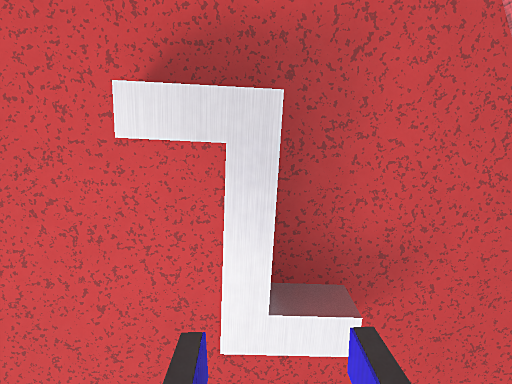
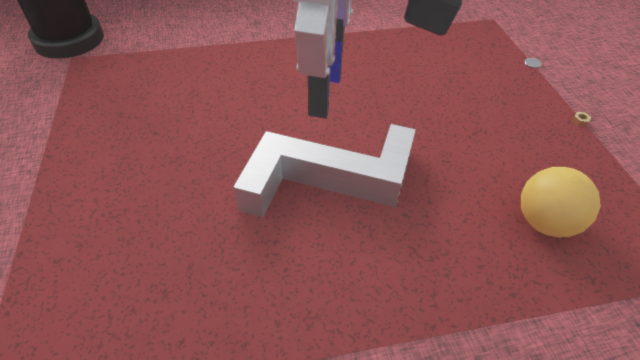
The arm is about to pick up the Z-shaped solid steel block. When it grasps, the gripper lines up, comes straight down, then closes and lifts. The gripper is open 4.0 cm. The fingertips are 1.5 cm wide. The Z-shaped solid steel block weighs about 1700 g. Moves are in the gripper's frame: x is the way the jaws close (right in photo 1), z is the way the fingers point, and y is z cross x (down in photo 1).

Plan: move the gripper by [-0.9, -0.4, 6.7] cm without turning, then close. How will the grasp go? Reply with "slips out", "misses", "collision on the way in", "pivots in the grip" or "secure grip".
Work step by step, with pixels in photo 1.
Open fingertips: [204, 245] and [288, 243]
Their height above the table: 4.5 cm
Way in: clear.
Between the pads: nothing. They close 1.0 cm short of it.
Answer: misses
